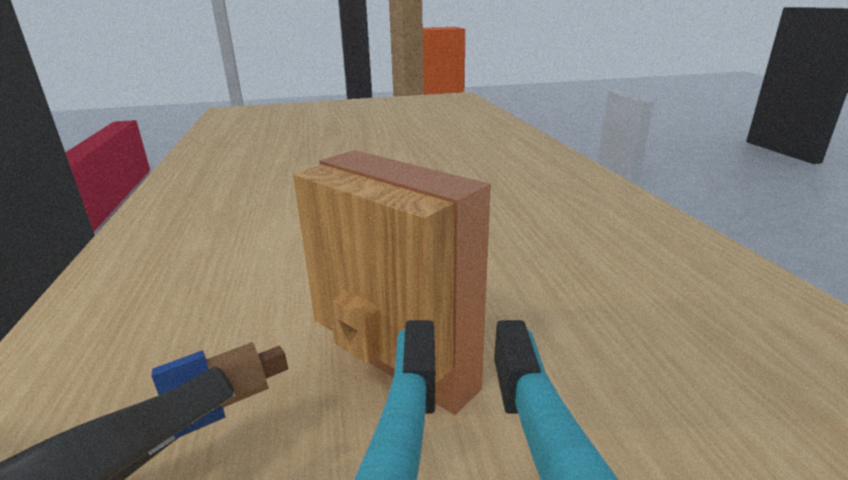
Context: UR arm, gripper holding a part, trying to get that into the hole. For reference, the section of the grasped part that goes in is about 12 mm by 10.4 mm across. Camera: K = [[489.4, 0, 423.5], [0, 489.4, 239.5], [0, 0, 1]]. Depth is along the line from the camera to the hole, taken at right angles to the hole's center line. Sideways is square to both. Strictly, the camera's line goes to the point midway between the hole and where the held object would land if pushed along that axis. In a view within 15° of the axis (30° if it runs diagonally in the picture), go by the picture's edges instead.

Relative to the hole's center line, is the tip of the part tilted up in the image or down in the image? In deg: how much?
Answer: 10° down
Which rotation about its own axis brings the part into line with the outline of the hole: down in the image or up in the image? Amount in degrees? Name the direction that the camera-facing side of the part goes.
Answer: 18° down
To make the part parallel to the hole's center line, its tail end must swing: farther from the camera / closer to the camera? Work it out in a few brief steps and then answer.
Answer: If it were straight, the part would be seen about 68° from end-on
It's seen about 85° from end-on
Its tail end leans 85 - 68 = 17° farther from the camera, so its tip points closer to the camera
Answer: closer
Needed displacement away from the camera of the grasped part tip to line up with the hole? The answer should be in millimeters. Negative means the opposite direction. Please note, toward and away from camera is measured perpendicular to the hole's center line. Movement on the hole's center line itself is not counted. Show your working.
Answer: Tip at (284, 355), hole at (348, 331)
Gap along the axis ≈ 31.1 mm
Pushed straight in, it lands at (337, 323)
Its miss has a component of 4.6 px farther from the camera
Scale that way ≈ 1.02 px/mm
Offset = 4.6 / 1.02 = 4.5 mm
Answer: -4.5
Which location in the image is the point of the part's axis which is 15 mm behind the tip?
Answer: (251, 369)
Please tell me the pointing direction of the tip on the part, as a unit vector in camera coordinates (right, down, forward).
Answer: [0.86, -0.29, 0.41]
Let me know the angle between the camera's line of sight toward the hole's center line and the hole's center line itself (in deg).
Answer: 61
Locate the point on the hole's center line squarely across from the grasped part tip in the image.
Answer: (294, 365)
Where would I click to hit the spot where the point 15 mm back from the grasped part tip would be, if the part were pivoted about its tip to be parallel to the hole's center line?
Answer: (255, 373)
